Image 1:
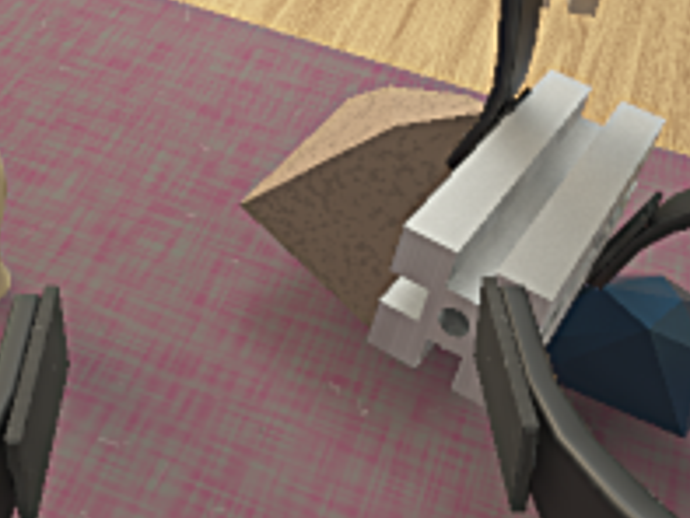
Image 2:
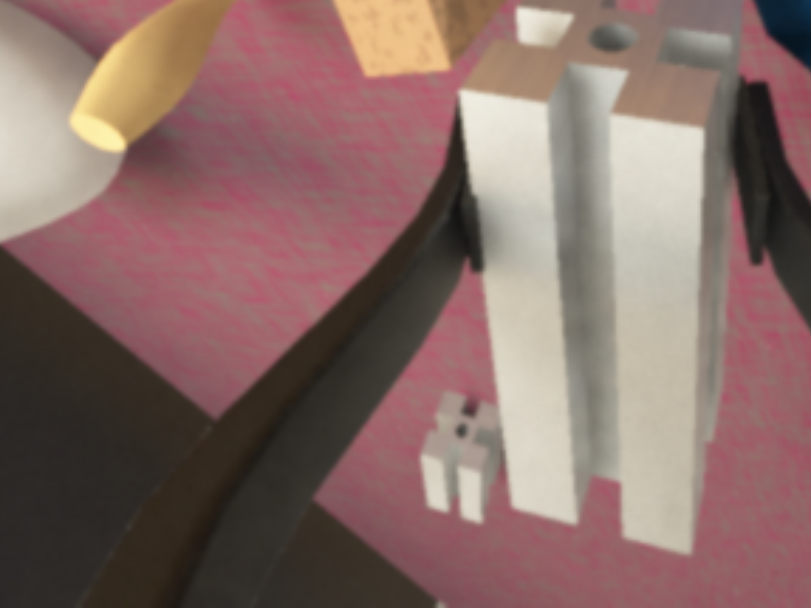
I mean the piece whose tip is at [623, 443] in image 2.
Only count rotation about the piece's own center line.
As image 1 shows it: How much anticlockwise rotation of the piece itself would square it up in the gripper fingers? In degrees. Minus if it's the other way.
-16
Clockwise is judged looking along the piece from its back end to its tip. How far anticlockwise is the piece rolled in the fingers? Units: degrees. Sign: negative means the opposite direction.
-16
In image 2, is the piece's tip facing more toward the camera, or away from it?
Away
